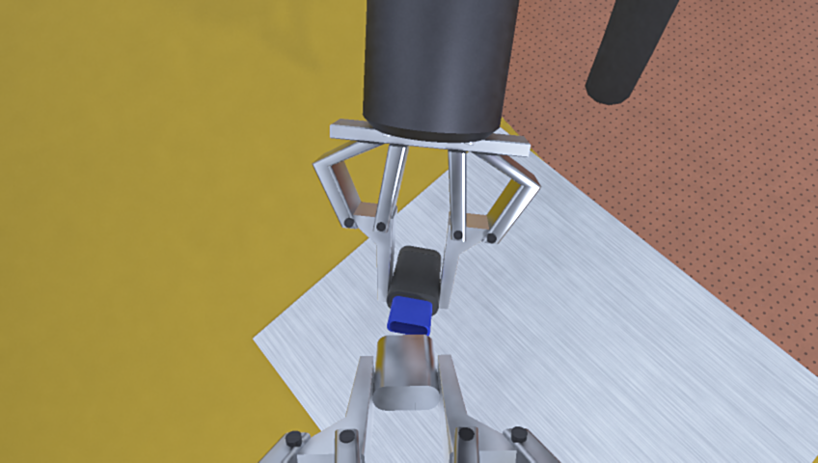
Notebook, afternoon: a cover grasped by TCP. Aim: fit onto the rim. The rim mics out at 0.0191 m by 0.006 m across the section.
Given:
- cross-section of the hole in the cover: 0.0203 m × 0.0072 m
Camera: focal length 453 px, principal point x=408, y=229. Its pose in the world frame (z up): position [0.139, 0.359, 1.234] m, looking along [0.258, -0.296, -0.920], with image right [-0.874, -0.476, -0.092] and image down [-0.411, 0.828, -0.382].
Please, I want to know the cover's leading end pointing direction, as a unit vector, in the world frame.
[0.40, -0.56, -0.73]
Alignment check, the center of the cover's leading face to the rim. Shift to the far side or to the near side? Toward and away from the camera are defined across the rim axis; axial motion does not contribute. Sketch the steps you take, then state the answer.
Leading end at x=405, y=345, rim at x=408, y=329
Gap along the axis ≈ 9.3 mm
Pushed straight on, it lands at x=407, y=333
Its miss has a component of 4.1 px to the far side
Scale that way ≈ 1.99 px/mm
Offset = 4.1 / 1.99 = 2.1 mm
Answer: near side
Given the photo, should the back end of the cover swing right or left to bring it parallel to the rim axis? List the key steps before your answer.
Leading end at x=405, y=345
30 mm back along its center line: x=406, y=395
If it were straight, that would be at x=397, y=394
The difference has a component of 8.7 px right
At about 2.84 px/mm, that's 8.7 / 2.84 = 3.1 mm
Its back end leans asin(3.1 / 30) = 6° that way, so its leading end points left
Answer: left
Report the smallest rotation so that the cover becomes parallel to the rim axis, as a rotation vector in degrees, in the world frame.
[-1, 4, -4]
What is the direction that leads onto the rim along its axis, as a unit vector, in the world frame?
[0.30, -0.60, -0.74]
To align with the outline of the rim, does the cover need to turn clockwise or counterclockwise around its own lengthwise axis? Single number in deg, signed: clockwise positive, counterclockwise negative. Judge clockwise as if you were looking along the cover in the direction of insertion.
9
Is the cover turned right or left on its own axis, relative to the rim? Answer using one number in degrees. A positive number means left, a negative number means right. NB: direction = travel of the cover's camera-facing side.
9
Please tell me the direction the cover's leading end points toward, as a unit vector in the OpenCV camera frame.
[-0.01, -0.35, 0.94]
